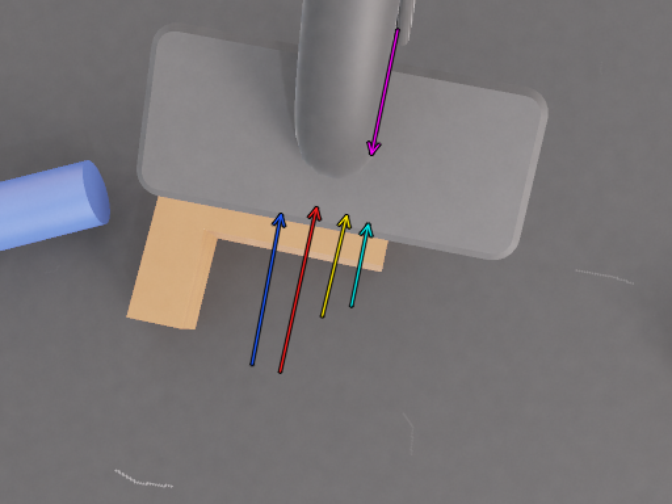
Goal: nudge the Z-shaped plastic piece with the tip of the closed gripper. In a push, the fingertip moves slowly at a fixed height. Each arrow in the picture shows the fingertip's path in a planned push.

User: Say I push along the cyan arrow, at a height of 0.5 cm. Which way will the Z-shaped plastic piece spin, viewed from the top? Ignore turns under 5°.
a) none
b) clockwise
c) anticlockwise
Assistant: c
